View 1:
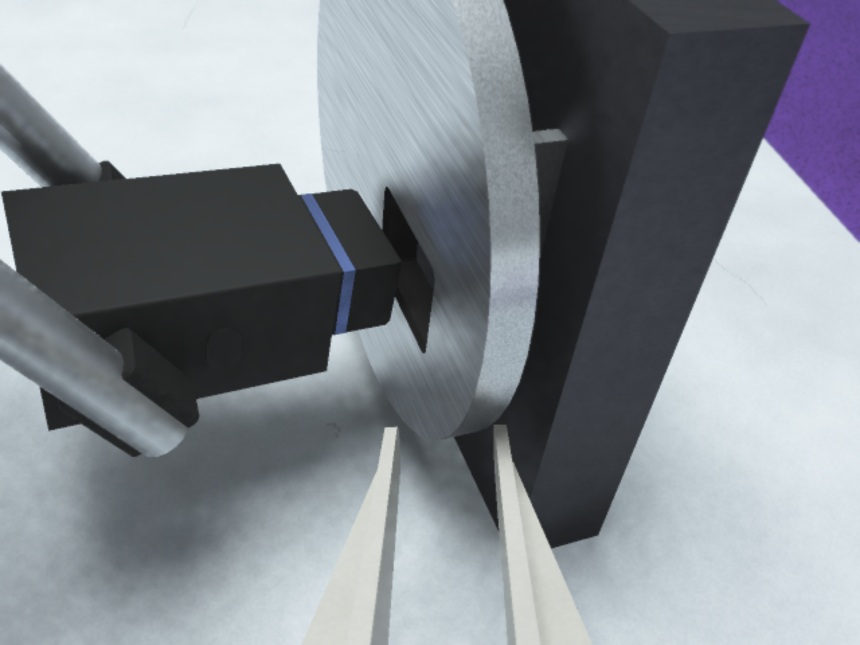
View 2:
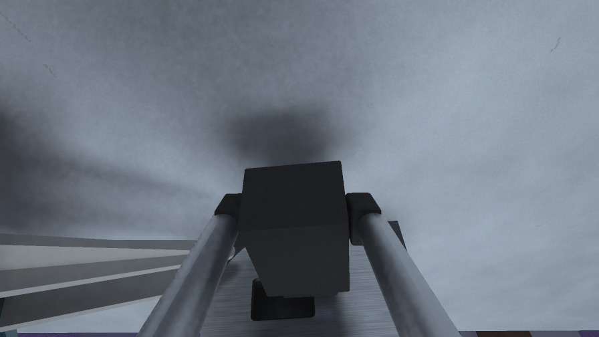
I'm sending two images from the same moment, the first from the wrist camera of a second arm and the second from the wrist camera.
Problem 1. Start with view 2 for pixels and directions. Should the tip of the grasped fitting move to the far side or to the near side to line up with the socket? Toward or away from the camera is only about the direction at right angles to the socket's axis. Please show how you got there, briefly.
View 2: leading end at (310, 280), socket at (282, 296)
View 1: leading end at (373, 255), socket at (404, 268)
Let g be the gap along the axis, d the offset away from view 2's camera, and s the offset to the right in view 2
s ≈ 12.6 mm
In view 2 it looks 5.4 mm out along the axis: 0.45 g + 0.89 d - 0.08 s = 5.4
In view 1 it looks 5.6 mm out along the axis: 0.96 g + 0.19 d + 0.22 s = 5.6
Solving: g = 1.7 mm, d = 6.3 mm
Final answer: Near side
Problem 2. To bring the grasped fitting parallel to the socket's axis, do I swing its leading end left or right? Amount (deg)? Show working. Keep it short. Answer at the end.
Leading end at (310, 280)
50 mm back along its center line: (297, 216)
If it were straight, that would be at (310, 206)
The difference has a component of 14.2 px left
At about 2.9 px/mm, that's 14.2 / 2.9 = 4.9 mm
Its rear end leans asin(4.9 / 50) = 6° that way, so its leading end points right
Final answer: Left, 6°
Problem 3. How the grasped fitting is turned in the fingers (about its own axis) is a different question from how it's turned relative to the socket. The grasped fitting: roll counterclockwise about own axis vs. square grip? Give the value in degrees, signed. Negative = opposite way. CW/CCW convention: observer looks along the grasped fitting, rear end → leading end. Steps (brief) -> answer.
Across its leading end, its midline runs from (285, 281) to (335, 278)
Square in the fingers, that would run from (285, 281) to (335, 278)
So it's rolled about 0°
Final answer: 0
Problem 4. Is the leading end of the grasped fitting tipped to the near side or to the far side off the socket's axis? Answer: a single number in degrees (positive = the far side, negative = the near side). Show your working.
Leading end at (310, 280)
50 mm back along its center line: (297, 216)
If it were straight, that would be at (310, 206)
The difference has a component of 8.2 px to the near side
At about 2.24 px/mm, that's 8.2 / 2.24 = 3.7 mm
Its rear end leans asin(3.7 / 50) = 4° that way, so its leading end points to the far side
Final answer: +4
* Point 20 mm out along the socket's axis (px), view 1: (296, 285)
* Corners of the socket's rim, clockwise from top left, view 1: (386, 189), (433, 274), (423, 351), (381, 263)
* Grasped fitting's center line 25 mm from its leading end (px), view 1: (248, 274)
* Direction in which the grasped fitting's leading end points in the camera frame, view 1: [0.89, -0.18, 0.42]
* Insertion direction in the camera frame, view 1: [0.94, -0.17, 0.31]
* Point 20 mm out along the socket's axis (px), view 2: (280, 272)
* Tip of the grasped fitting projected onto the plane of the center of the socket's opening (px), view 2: (310, 282)
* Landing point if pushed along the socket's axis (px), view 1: (382, 254)
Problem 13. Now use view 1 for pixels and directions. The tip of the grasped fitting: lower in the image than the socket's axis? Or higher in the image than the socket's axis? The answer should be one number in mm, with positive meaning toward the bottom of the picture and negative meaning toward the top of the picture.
-3.4
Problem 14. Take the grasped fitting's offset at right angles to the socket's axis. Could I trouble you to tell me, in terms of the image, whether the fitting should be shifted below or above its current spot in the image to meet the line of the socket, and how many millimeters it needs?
Below, 3.4 mm
